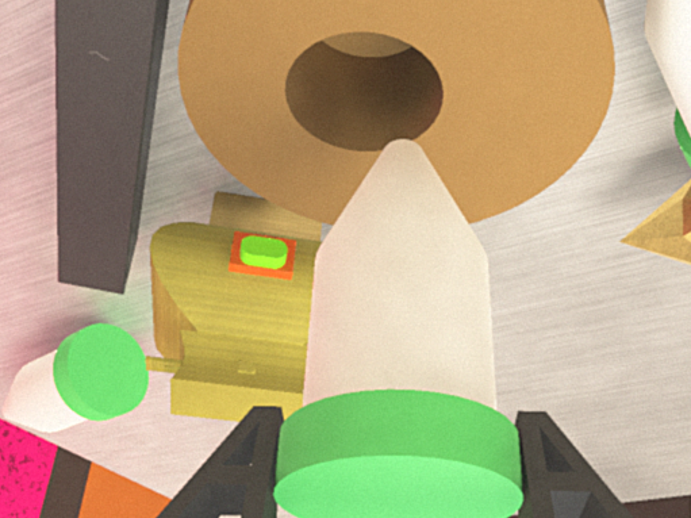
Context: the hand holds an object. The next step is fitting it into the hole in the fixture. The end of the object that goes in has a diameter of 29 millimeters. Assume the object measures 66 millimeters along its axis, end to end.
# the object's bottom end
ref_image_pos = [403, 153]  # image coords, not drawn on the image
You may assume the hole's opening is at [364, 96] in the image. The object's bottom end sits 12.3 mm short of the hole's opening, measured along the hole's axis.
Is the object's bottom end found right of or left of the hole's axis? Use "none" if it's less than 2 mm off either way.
right

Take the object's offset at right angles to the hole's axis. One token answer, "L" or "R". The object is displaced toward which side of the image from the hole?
R

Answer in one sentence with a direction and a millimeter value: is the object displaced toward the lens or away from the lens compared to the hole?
It is displaced 2.1 mm away from the lens.

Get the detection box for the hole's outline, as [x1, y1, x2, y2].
[285, 31, 443, 151]

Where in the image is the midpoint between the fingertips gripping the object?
[399, 417]

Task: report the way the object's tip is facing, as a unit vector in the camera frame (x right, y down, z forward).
[0.02, -0.84, 0.54]

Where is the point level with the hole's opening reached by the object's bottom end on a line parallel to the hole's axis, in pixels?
[403, 106]

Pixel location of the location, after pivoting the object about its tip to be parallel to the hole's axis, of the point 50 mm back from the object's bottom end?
[399, 397]
